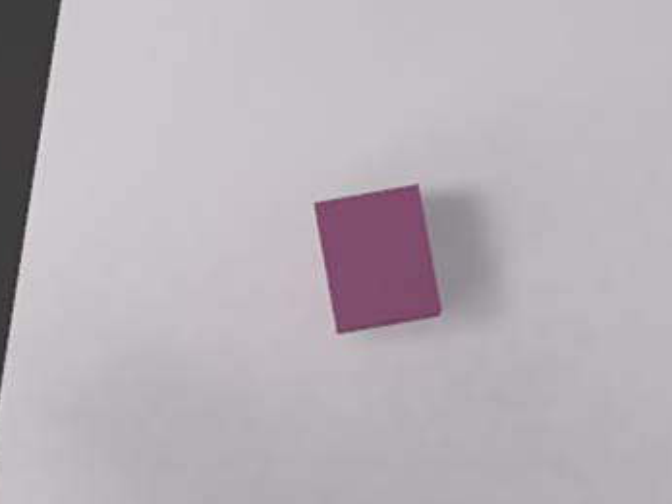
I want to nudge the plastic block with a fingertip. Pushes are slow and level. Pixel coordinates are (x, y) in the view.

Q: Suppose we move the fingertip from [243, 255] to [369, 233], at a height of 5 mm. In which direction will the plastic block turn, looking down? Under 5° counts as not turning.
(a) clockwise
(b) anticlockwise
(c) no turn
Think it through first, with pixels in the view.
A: In the view, it goes mostly right.
The center of mass is at [377, 260].
The push's line passes above the center of mass.
Pushing right, above the center of mass, turns it clockwise.
Answer: a
